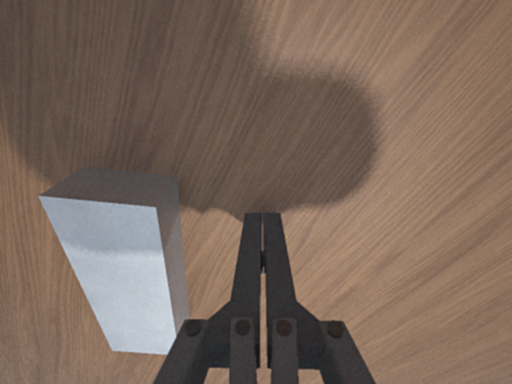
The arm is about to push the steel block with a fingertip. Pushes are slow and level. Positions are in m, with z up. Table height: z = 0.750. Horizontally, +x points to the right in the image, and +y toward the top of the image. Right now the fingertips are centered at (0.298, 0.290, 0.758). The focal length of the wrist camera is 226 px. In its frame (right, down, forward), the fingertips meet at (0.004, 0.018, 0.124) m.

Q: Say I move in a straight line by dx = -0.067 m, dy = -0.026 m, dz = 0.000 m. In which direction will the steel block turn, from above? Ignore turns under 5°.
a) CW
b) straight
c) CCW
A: c
